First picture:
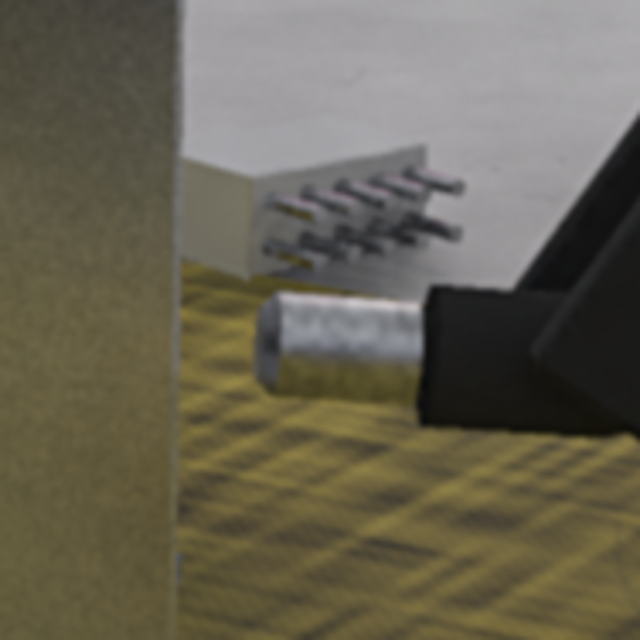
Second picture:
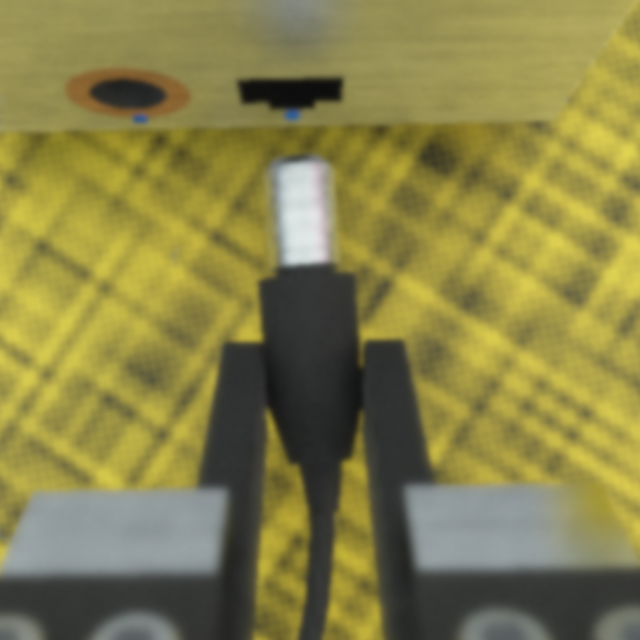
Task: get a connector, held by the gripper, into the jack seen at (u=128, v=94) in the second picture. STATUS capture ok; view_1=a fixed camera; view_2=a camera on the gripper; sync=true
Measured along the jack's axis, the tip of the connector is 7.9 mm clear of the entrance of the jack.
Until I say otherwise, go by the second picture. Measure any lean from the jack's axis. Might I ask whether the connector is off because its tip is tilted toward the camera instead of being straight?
Yes
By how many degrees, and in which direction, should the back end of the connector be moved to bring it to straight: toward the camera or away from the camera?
4°, toward the camera
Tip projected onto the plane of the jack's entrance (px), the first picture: x=161, y=343
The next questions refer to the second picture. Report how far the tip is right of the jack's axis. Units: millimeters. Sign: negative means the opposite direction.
19.9
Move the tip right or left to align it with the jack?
Left
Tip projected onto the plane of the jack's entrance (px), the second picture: x=296, y=97
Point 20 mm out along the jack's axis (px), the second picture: x=128, y=261
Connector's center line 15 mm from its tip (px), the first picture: x=440, y=356
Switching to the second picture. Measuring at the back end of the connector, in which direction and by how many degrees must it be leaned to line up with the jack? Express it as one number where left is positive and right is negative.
+4°
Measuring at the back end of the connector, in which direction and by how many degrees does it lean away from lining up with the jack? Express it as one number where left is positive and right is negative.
-4°
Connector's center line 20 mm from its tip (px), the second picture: x=310, y=328
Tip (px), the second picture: x=297, y=161
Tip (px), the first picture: x=258, y=343
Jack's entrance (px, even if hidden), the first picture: x=168, y=391
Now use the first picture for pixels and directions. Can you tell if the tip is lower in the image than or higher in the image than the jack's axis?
Higher
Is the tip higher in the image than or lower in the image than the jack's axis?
Higher
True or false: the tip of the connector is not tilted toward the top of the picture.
False
